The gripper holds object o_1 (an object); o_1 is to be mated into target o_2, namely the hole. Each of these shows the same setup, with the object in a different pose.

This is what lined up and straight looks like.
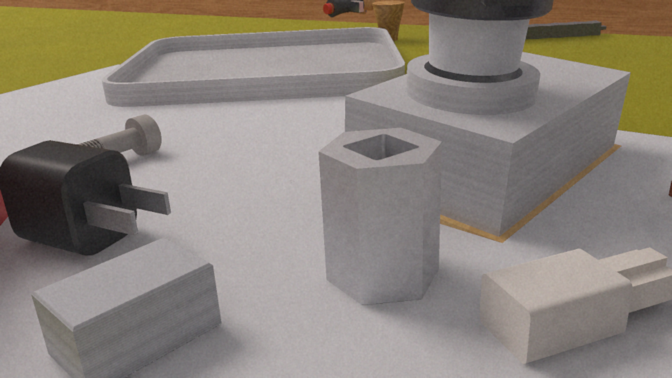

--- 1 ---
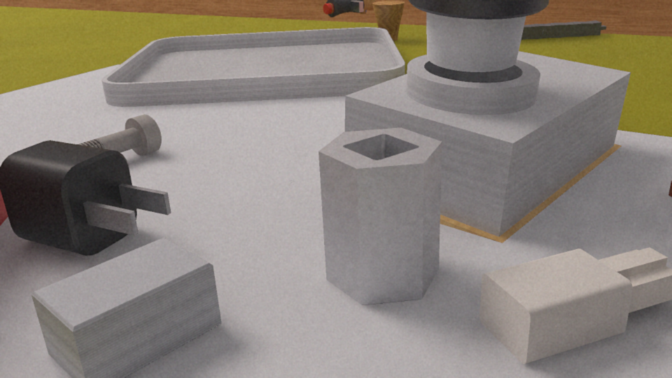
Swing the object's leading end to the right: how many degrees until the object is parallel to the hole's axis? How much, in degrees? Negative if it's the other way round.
-1

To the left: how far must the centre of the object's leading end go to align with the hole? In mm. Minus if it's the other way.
-0.8

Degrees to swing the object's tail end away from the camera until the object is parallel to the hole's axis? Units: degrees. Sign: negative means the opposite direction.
+3
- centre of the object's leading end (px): (471, 57)
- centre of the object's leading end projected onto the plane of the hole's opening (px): (470, 66)
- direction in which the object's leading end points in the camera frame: [0.01, 0.87, 0.50]

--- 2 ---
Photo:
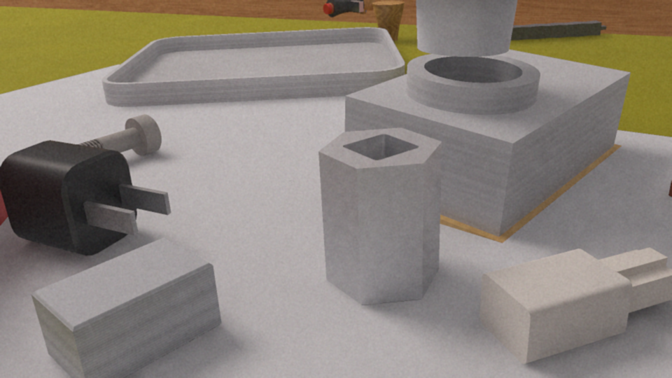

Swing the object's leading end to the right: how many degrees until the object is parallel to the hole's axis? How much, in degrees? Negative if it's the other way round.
-2

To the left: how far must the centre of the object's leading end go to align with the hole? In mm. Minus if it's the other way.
-3.7

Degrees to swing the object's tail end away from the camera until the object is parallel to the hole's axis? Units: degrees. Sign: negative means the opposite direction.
-3
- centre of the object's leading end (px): (462, 48)
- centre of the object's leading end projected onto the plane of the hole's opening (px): (460, 68)
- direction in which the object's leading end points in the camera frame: [0.01, 0.92, 0.39]

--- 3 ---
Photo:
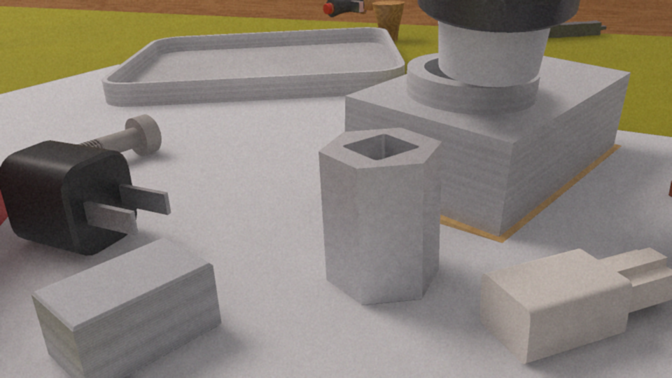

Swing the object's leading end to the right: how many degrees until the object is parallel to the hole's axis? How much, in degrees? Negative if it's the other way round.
0

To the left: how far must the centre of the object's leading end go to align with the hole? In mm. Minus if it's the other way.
+4.3

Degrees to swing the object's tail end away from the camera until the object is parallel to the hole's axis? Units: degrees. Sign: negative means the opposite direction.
+8
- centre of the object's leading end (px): (488, 65)
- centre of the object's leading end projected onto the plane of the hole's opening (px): (485, 87)
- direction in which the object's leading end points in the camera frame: [0.02, 0.82, 0.58]

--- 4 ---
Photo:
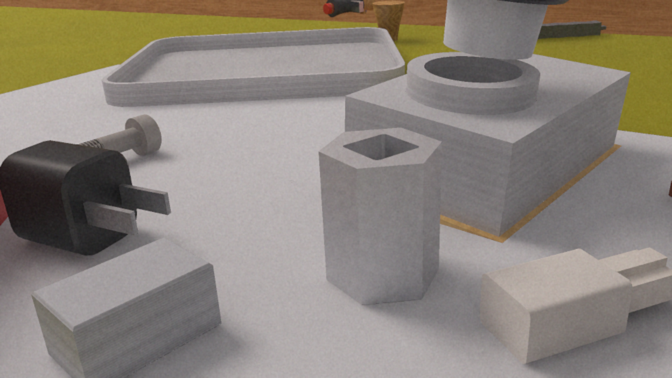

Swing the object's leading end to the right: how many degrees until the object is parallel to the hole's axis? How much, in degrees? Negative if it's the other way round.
+5

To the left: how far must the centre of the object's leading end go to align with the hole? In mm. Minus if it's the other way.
+3.7

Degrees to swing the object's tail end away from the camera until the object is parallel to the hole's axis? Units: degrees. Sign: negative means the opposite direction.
-3
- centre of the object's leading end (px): (487, 48)
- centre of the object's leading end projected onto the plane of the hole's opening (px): (485, 65)
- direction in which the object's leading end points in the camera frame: [-0.10, 0.90, 0.43]

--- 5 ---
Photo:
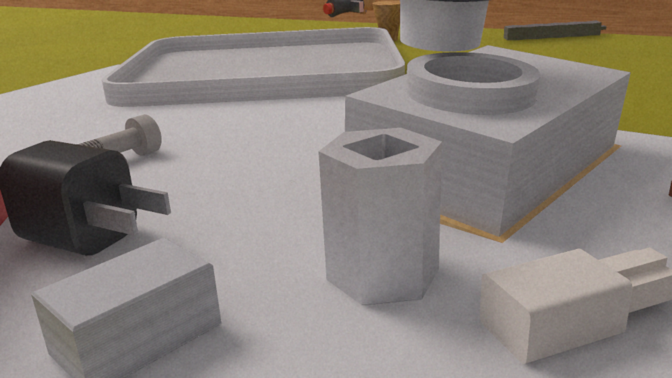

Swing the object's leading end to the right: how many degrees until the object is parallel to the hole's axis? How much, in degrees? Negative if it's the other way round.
0

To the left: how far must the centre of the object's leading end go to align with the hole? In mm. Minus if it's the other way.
-11.4

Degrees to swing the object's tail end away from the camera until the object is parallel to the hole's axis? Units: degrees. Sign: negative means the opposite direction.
0
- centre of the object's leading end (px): (440, 41)
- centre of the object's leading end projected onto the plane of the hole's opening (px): (439, 47)
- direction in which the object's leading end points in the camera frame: [-0.02, 0.89, 0.46]
